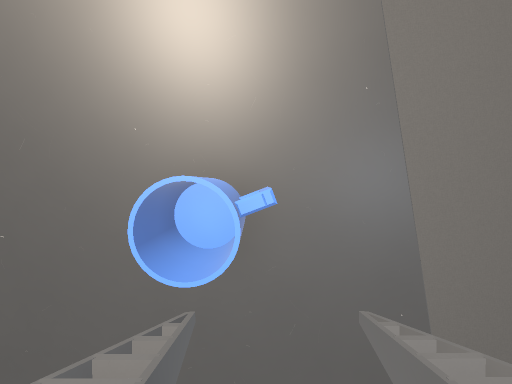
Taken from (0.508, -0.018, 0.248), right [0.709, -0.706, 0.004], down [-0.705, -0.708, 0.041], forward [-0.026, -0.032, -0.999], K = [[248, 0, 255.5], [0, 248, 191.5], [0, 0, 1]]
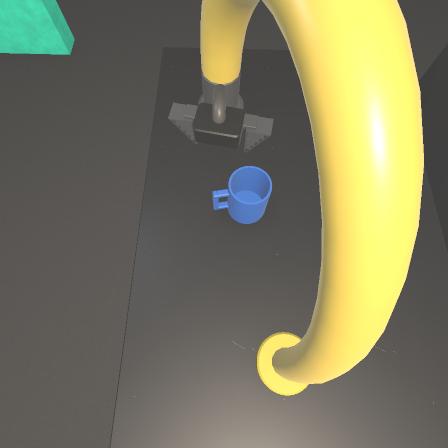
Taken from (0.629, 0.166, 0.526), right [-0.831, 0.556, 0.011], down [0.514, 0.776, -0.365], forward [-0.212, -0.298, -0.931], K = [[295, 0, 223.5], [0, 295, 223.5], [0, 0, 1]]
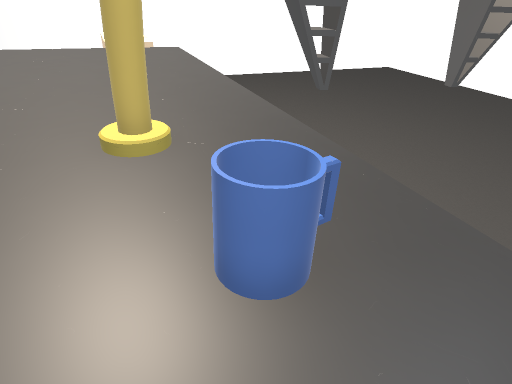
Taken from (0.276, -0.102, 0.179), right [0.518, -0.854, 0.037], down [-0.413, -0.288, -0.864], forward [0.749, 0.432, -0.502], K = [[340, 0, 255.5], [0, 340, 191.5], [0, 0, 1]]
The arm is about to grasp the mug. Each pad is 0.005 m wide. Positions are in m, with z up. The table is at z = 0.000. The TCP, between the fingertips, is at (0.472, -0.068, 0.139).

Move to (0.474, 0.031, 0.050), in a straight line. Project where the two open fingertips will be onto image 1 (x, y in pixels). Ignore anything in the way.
(133, 168) and (226, 168)

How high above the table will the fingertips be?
0.050 m

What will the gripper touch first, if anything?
The mug
